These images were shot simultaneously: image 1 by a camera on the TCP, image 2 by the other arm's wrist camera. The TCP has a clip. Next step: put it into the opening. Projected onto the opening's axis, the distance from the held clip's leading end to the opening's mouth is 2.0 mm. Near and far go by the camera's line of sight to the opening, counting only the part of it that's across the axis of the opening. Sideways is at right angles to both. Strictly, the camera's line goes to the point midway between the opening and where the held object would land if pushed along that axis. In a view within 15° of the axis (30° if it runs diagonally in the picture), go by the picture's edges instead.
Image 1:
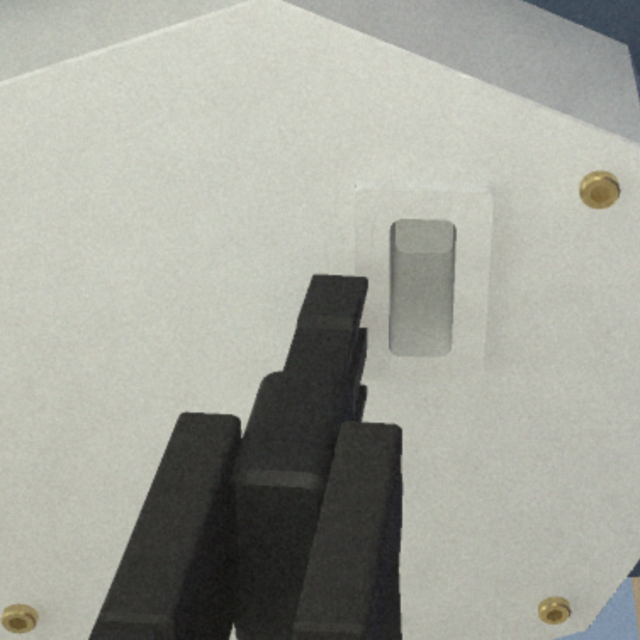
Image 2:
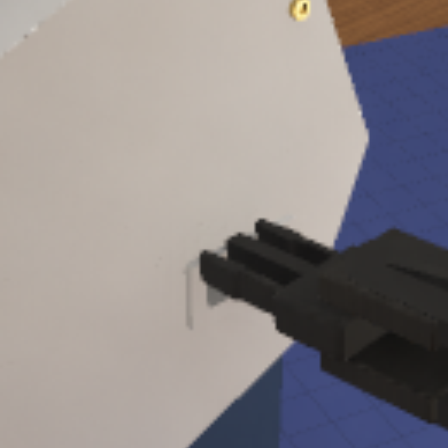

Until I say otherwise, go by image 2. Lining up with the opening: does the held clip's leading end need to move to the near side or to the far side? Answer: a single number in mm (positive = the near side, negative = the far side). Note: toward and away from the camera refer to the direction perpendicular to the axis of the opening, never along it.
-10.9
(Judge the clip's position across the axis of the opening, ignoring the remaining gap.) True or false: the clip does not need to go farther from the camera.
False
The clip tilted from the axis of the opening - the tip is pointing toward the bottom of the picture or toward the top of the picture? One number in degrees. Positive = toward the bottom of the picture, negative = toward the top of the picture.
+6
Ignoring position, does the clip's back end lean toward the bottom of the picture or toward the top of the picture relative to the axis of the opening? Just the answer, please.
Up
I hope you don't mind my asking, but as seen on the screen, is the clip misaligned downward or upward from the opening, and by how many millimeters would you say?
Upward, 2.6 mm
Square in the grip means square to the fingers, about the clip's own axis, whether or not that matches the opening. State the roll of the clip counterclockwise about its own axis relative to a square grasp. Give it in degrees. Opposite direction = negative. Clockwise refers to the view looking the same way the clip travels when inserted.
0
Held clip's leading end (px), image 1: (340, 337)
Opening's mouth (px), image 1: (421, 290)
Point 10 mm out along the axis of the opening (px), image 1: (419, 344)
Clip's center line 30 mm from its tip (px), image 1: (295, 511)
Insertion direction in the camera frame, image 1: [-0.10, -0.54, 0.84]
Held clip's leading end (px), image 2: (232, 249)
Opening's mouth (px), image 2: (246, 274)
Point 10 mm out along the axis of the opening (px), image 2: (279, 295)
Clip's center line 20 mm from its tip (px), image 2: (307, 283)
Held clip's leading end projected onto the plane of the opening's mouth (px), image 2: (225, 245)
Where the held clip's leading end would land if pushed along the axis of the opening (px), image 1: (341, 326)
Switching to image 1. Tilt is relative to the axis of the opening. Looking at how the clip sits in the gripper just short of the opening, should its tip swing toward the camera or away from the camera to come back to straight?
Its tip should swing 4° toward the camera.
